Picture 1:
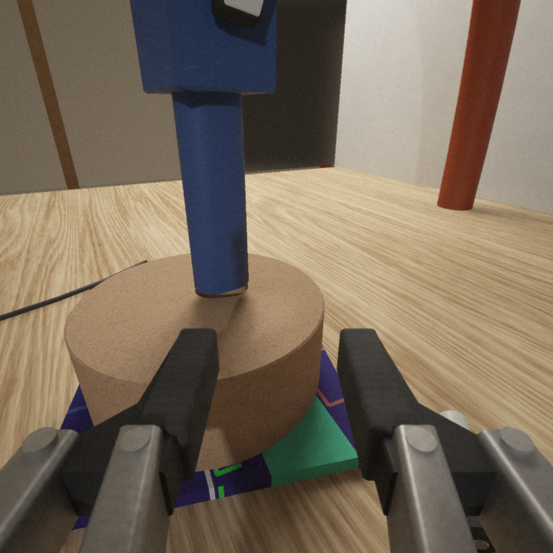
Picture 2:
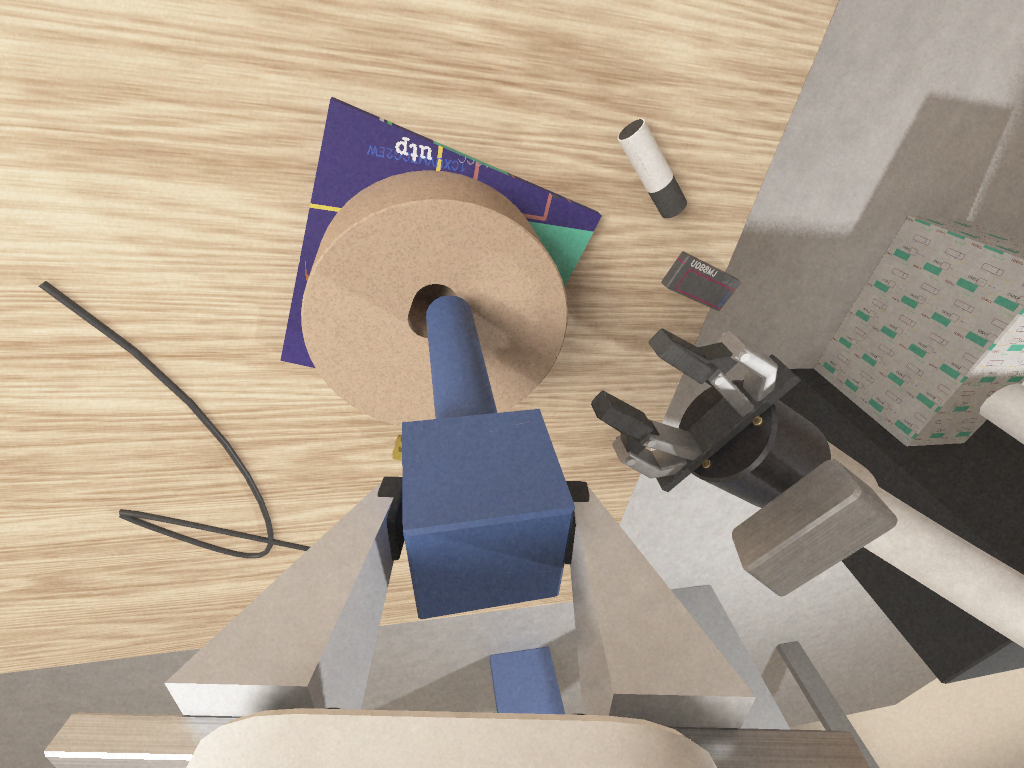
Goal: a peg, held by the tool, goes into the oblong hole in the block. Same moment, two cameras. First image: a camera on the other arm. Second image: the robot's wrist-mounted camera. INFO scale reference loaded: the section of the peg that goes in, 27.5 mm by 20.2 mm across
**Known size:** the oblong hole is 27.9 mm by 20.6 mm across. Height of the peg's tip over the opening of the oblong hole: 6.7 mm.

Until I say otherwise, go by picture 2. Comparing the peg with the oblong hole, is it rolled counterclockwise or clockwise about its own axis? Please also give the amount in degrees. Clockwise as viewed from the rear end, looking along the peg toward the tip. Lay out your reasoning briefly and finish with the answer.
Across its tip, its midline runs from (426, 324) to (472, 322)
Matched to the oblong hole, that would run from (427, 317) to (471, 329)
So it's rolled about 22° counterclockwise
=> Counterclockwise, 22°

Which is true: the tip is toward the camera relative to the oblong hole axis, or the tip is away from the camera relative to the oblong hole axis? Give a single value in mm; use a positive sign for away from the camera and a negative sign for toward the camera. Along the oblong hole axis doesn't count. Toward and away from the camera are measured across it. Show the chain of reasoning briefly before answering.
Picture 2: tip at (449, 323), oblong hole at (433, 312)
Picture 1: tip at (222, 282), oblong hole at (221, 287)
Let g be the gap along the axis, d the offset away from picture 2's camera, and s the offset to the right in picture 2
s ≈ 6.4 mm
In picture 2 it looks 5.6 mm out along the axis: 0.48 g + 0.88 d - 0.03 s = 5.6
In picture 1 it looks 2.6 mm out along the axis: 0.88 g - 0.22 d - 0.42 s = 2.6
Solving: g = 6.7 mm, d = 2.9 mm
=> 2.9

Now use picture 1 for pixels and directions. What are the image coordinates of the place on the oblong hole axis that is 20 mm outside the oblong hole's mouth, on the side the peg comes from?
(219, 252)

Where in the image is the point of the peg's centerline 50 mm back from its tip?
(214, 180)

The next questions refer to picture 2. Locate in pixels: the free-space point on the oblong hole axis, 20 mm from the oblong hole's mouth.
(436, 335)

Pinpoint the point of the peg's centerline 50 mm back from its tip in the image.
(461, 393)

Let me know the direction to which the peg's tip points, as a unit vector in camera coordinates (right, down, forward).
[-0.19, -0.60, 0.78]

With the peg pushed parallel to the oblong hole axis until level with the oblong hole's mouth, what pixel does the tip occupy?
(448, 316)

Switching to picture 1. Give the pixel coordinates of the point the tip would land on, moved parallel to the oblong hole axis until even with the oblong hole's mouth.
(223, 294)
